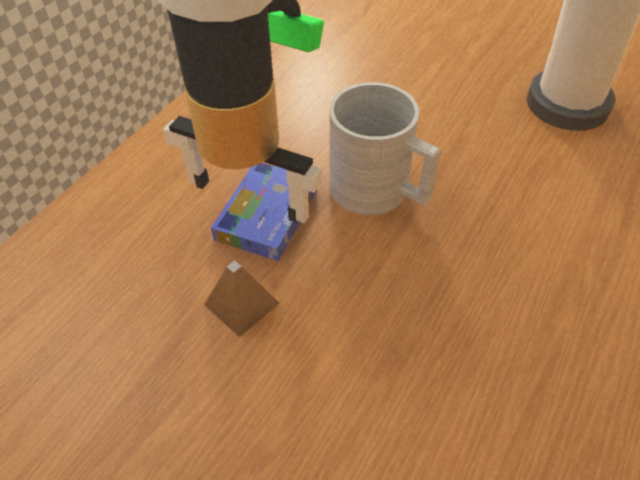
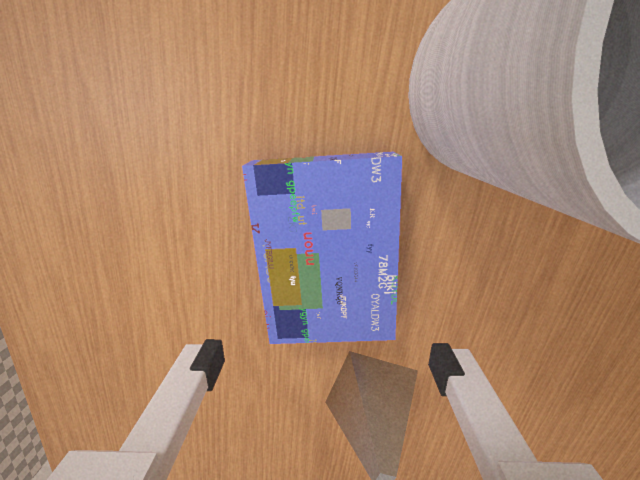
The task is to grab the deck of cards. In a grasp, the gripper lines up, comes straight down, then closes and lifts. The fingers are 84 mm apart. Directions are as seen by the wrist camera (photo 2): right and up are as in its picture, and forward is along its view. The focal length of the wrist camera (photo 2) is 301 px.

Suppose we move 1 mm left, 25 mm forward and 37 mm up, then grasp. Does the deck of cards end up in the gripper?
Yes

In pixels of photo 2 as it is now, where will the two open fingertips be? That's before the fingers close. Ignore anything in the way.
(239, 256) and (409, 258)

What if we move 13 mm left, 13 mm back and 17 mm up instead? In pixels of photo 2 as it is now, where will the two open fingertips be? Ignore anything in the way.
(176, 316) and (406, 320)

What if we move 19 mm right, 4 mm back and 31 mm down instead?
(269, 431) and (482, 436)

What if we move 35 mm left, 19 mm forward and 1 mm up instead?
(163, 332) and (339, 335)
